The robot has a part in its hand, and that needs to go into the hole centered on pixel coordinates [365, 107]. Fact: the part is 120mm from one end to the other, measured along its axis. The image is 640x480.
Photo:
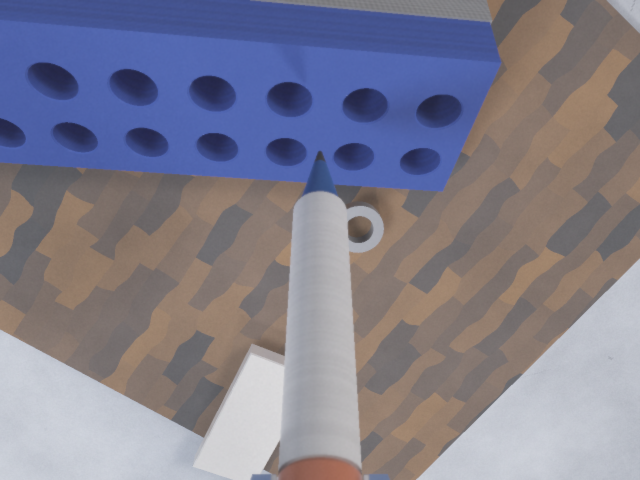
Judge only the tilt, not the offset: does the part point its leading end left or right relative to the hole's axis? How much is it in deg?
1° left

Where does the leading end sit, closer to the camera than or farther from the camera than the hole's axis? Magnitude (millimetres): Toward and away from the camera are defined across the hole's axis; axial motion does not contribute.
0 mm

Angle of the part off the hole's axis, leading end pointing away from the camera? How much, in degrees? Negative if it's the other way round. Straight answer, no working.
14

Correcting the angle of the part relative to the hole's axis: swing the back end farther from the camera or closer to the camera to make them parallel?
Farther

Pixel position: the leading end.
(320, 152)

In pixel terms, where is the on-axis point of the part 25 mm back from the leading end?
(320, 198)

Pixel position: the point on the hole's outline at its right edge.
(387, 106)

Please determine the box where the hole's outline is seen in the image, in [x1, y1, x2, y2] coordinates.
[342, 89, 387, 123]

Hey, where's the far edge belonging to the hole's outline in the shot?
(364, 123)

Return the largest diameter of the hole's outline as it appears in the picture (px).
45

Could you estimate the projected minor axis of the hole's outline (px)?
34

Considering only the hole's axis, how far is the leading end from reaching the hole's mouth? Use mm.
21 mm

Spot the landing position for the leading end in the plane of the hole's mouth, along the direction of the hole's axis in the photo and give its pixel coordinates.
(320, 109)
